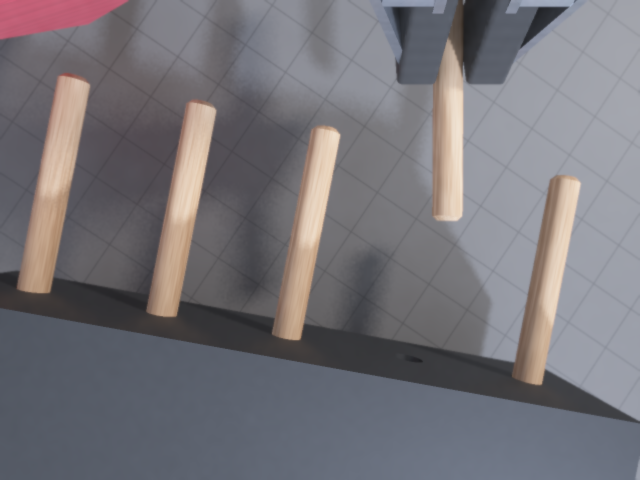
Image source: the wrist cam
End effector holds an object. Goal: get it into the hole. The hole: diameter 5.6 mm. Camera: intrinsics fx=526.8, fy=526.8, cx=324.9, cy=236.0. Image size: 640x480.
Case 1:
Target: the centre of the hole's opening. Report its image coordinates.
(408, 358)
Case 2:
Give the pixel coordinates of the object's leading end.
(447, 220)
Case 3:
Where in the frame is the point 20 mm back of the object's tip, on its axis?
(447, 108)
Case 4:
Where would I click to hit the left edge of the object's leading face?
(436, 220)
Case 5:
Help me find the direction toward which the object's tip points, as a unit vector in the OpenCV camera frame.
[0.00, 1.00, 0.02]
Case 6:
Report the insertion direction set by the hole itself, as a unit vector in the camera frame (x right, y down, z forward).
[-0.19, 0.98, 0.00]
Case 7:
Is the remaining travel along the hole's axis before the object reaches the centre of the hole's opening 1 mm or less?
No
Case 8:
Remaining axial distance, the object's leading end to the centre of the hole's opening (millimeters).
26.0 mm
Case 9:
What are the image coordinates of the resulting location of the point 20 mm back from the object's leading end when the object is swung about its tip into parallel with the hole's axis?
(468, 111)
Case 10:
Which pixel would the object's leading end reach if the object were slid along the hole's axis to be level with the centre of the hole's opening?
(419, 362)
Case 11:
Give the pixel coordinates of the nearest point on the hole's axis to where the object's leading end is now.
(434, 218)
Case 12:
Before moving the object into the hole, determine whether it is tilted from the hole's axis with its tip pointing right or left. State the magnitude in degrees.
10° right
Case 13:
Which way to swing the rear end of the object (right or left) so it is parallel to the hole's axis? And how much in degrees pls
10° right
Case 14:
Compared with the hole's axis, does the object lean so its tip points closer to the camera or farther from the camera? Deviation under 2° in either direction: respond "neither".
Farther
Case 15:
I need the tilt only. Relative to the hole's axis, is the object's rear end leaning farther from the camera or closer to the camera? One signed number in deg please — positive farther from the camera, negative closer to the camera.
-4
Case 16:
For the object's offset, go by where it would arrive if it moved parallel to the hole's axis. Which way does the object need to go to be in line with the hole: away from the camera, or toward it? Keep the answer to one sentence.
It needs to go away from the camera.
